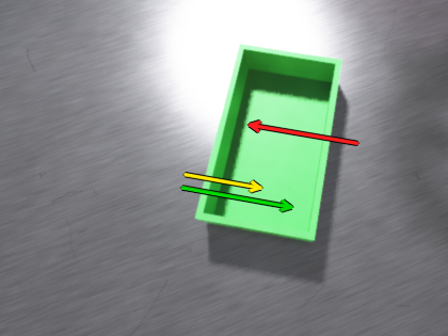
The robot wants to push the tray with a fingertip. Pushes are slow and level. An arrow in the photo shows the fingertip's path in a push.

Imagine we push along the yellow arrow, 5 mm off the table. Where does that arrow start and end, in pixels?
From [185, 174] to [260, 187]

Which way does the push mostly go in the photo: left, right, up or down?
right

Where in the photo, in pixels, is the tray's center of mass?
[275, 142]

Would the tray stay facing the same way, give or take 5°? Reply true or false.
false
